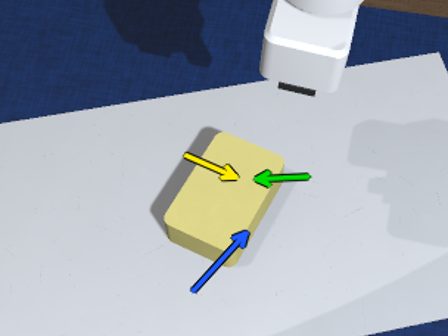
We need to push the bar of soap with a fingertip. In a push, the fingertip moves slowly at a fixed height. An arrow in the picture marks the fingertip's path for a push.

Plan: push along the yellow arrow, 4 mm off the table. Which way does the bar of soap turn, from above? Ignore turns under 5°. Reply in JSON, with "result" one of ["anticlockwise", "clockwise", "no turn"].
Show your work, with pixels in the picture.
The push goes from (186, 155) to (235, 177).
In the picture, it goes mostly right.
The center of mass is at (225, 198). Projected to the push's height, it's at (226, 204).
The push's line passes above the center of mass.
Pushing right, above the center of mass, turns it clockwise.
Answer: {"result": "clockwise"}
